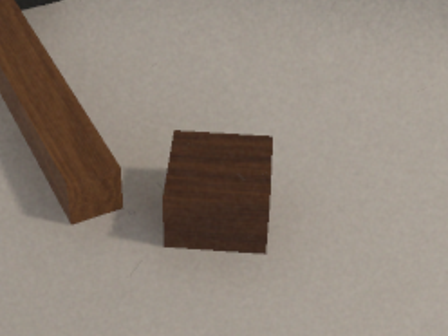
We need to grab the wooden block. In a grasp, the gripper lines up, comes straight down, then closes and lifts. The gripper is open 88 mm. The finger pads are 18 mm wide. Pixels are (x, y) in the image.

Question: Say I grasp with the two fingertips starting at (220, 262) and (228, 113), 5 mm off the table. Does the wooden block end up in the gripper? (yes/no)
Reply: yes
